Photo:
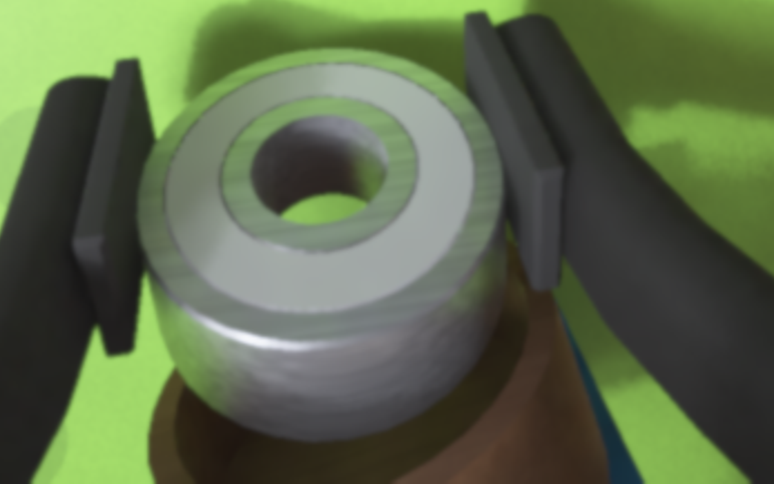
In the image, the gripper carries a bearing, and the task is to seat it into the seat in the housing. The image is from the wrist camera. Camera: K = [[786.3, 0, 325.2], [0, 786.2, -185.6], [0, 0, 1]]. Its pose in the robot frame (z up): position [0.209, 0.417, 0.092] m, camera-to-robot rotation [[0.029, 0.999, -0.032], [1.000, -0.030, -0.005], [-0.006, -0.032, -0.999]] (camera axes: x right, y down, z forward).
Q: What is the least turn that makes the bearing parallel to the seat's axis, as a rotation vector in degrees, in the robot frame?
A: [7, -23, 12]
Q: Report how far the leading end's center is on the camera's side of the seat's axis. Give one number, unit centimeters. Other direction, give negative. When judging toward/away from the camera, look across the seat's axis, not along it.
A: -0.3
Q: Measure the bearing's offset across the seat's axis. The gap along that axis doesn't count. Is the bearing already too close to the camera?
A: No
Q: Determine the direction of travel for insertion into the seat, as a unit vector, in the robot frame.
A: [0.96, 0.29, 0.00]
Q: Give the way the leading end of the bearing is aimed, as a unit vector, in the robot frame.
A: [0.92, 0.06, -0.40]
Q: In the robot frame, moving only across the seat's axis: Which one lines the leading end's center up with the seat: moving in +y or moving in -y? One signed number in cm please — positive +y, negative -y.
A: 0.0
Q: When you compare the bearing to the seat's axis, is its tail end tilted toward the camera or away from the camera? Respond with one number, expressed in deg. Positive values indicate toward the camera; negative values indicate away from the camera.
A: +25
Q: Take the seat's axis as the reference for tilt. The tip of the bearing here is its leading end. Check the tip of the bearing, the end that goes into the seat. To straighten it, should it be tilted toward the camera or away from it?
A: Toward the camera
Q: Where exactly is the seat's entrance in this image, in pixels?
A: (350, 344)
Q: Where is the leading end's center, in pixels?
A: (328, 249)
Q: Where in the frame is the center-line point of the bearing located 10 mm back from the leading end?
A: (319, 166)
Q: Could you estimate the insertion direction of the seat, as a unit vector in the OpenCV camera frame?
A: [0.31, 0.95, -0.03]
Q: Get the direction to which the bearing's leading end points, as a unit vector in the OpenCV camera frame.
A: [0.09, 0.93, 0.37]
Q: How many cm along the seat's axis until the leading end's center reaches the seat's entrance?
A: 0.7 cm
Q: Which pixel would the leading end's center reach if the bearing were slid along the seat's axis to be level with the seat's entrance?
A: (353, 325)
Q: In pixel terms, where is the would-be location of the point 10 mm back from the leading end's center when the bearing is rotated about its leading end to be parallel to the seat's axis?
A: (295, 145)
